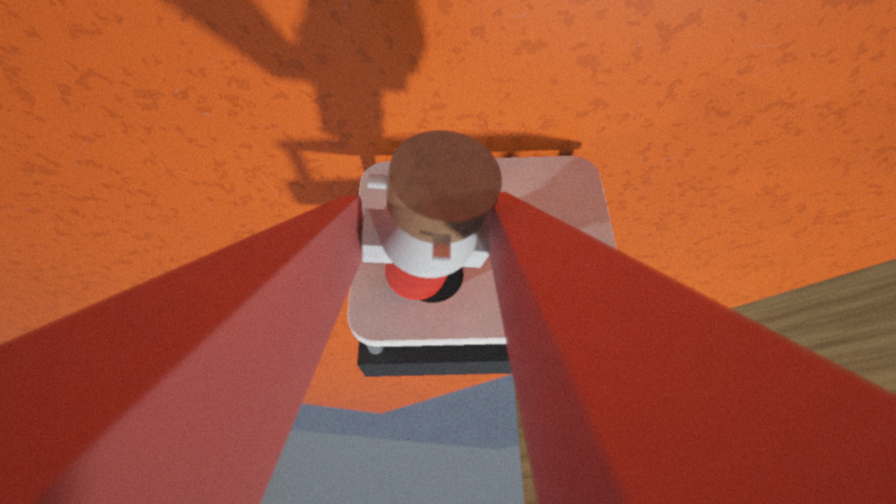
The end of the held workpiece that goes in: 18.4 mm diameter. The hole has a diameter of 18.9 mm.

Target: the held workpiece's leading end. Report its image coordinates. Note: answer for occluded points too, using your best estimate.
(415, 271)
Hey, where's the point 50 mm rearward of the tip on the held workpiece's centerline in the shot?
(439, 196)
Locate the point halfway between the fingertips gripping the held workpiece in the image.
(425, 220)
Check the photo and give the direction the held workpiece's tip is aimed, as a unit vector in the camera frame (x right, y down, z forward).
[-0.16, 0.35, 0.92]
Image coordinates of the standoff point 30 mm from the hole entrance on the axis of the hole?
(426, 221)
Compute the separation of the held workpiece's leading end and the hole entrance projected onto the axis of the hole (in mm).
2.7 mm
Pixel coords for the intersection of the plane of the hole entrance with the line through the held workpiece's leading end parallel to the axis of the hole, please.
(415, 275)
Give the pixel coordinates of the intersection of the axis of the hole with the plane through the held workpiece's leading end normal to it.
(432, 270)
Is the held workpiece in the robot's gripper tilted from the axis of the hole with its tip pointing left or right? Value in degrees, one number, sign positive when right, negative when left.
-9
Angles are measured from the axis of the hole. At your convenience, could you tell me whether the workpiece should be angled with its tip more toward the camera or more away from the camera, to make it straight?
Toward
